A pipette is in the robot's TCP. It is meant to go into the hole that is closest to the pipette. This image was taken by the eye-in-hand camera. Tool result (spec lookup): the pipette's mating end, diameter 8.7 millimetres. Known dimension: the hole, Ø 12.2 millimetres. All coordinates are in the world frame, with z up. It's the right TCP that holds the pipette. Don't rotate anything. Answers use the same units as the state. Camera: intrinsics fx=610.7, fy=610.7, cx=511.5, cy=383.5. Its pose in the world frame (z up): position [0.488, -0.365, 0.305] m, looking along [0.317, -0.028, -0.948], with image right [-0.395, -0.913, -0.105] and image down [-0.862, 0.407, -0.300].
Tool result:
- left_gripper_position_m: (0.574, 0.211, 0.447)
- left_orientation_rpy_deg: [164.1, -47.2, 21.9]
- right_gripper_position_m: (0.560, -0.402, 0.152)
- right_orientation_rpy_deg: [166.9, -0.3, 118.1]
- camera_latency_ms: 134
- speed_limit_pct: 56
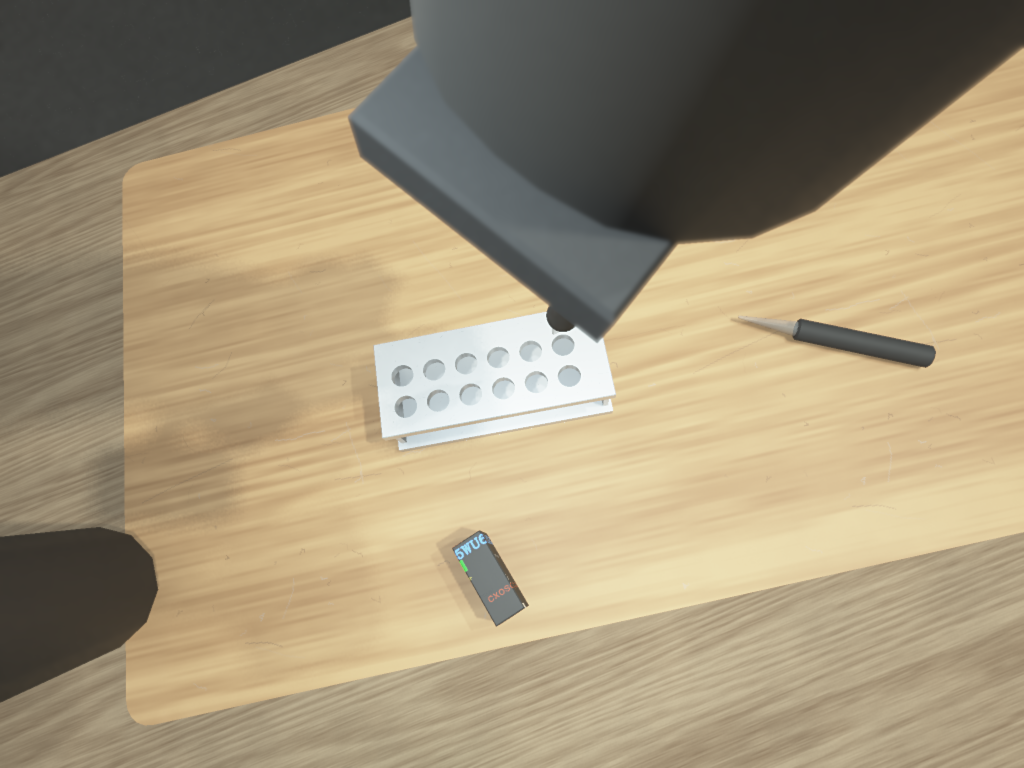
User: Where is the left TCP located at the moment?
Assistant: (0.574, 0.211, 0.447)
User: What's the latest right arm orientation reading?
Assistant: [166.9, -0.3, 118.1]
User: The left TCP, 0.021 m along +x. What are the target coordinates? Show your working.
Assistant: Now at (0.574, 0.211, 0.447)
Move by (0.021, 0.000, 0.000)
x: 0.574 + 0.021 = 0.595
y: 0.211 + 0.000 = 0.211
z: 0.447 + 0.000 = 0.447
=> (0.595, 0.211, 0.447)
